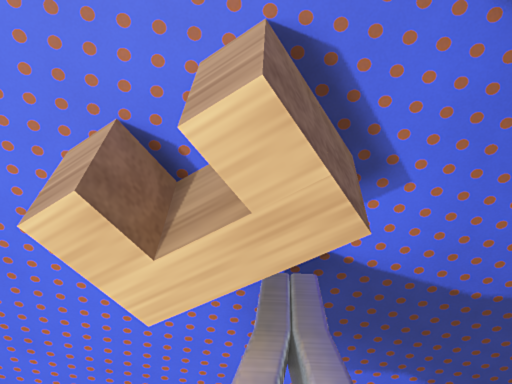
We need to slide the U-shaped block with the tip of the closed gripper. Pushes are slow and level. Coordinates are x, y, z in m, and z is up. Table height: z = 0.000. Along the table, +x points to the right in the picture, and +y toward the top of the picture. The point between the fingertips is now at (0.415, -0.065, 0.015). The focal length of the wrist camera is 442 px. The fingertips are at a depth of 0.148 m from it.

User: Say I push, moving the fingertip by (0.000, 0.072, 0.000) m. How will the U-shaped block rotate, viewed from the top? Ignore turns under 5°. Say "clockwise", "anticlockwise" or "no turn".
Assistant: anticlockwise
